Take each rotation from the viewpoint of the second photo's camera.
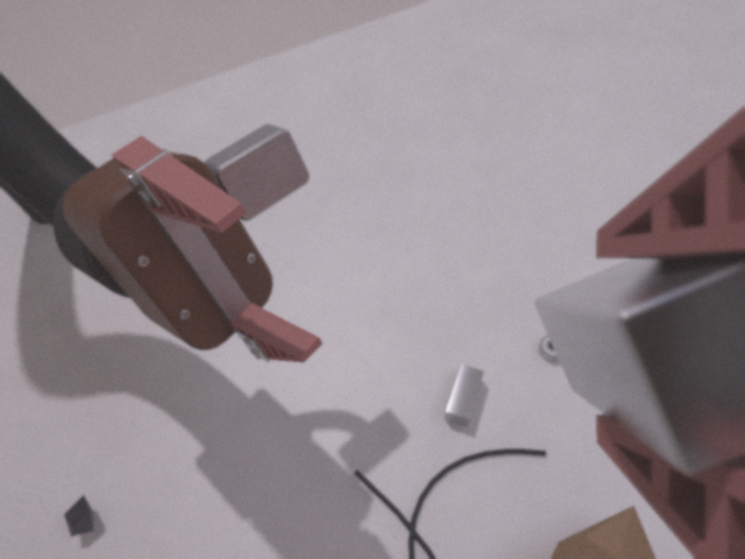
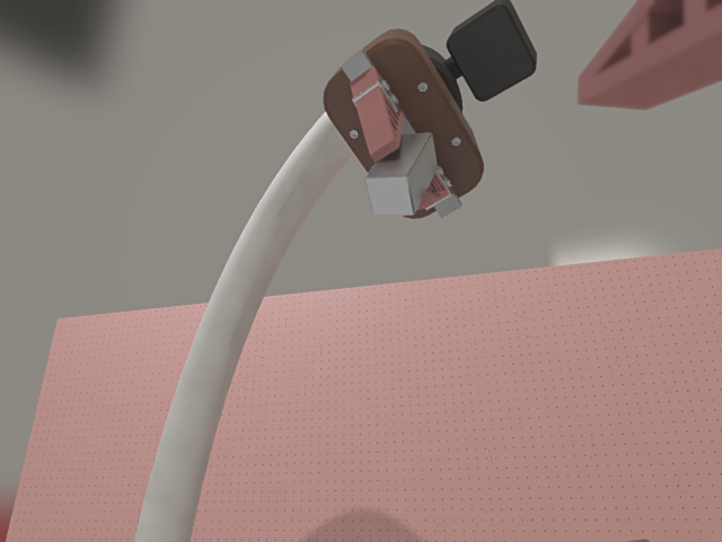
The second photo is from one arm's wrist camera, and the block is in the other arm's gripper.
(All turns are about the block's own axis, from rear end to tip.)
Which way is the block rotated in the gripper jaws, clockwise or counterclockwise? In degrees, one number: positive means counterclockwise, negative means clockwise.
-23
